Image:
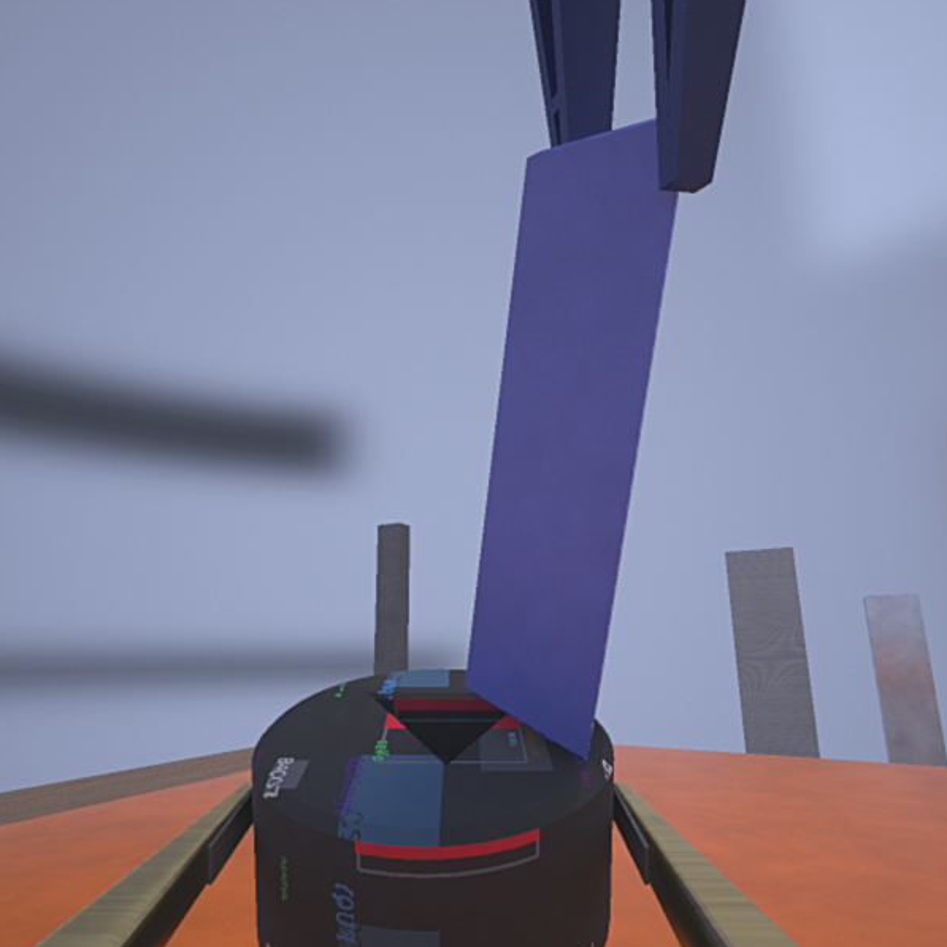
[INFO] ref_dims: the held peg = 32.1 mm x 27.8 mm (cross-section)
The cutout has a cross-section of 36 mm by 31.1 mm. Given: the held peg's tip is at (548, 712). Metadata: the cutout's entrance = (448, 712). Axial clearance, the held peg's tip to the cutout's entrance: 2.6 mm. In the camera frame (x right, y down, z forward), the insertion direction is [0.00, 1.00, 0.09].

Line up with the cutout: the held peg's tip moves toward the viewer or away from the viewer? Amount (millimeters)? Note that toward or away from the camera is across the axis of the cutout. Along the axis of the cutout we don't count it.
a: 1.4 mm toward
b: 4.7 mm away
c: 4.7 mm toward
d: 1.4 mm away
b
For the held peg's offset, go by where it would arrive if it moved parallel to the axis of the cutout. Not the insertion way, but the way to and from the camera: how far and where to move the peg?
4.7 mm farther from the camera
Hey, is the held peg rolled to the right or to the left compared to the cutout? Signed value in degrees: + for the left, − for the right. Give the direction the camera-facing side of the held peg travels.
-13
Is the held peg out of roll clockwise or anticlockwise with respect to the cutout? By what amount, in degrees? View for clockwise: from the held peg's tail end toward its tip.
Anticlockwise, 13°
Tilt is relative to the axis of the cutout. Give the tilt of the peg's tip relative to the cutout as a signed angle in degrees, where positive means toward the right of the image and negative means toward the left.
-7°
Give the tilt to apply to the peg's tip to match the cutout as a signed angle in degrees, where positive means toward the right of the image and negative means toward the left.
+7°
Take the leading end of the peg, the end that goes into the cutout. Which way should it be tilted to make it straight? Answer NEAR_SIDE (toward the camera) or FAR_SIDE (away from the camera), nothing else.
NEAR_SIDE
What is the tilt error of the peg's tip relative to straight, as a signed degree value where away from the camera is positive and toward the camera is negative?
+5°
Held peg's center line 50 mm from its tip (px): (583, 474)
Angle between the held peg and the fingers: 8°
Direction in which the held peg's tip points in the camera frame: [-0.11, 0.98, 0.17]
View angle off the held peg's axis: 63°
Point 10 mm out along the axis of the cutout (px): (448, 668)
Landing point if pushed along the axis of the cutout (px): (548, 724)
